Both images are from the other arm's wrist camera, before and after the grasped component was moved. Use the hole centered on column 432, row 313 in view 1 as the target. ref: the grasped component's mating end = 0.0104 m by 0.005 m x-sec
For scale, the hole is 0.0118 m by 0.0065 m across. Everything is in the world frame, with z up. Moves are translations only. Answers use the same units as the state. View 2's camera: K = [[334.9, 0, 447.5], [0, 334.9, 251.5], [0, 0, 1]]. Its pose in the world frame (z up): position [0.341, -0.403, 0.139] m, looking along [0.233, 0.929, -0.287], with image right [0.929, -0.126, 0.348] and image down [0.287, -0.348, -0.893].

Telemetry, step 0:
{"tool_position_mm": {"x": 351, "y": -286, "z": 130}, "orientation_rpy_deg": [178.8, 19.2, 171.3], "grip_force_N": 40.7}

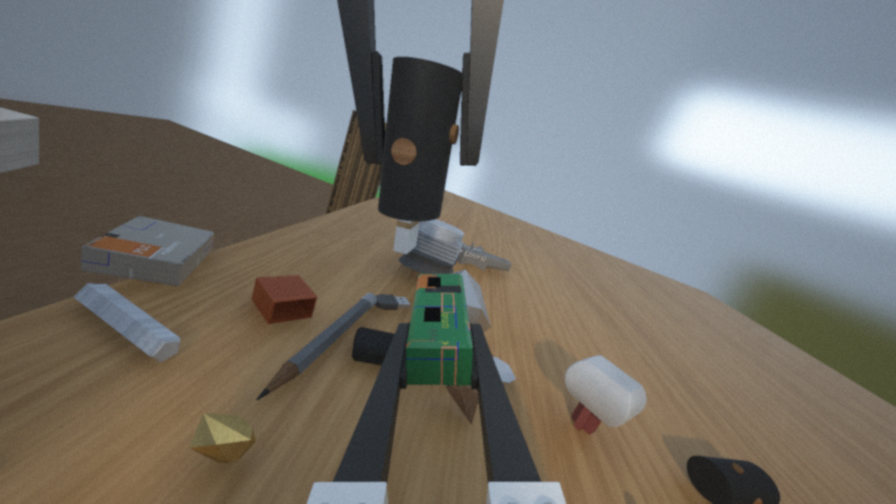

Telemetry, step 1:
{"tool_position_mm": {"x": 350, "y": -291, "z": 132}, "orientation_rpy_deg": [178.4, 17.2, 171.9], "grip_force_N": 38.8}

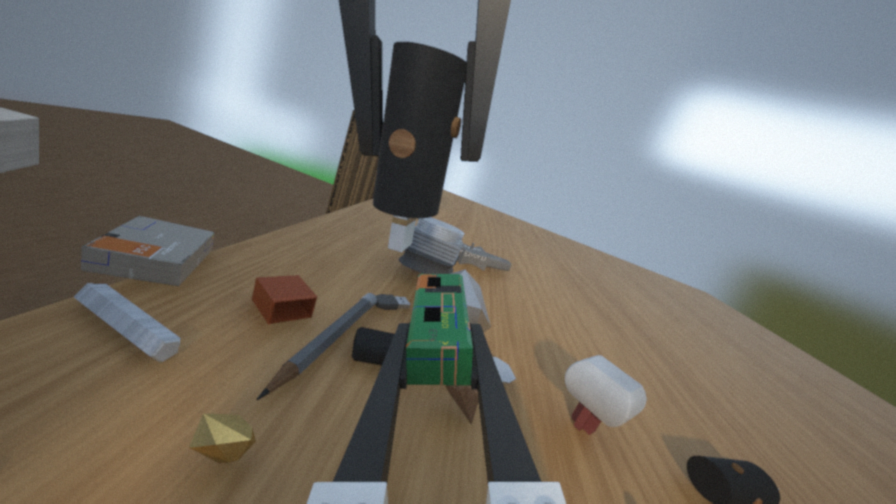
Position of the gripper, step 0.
{"x": 351, "y": -286, "z": 130}
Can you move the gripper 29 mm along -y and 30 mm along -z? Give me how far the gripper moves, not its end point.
{"x": 0, "y": -29, "z": -30}
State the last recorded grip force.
38.8 N
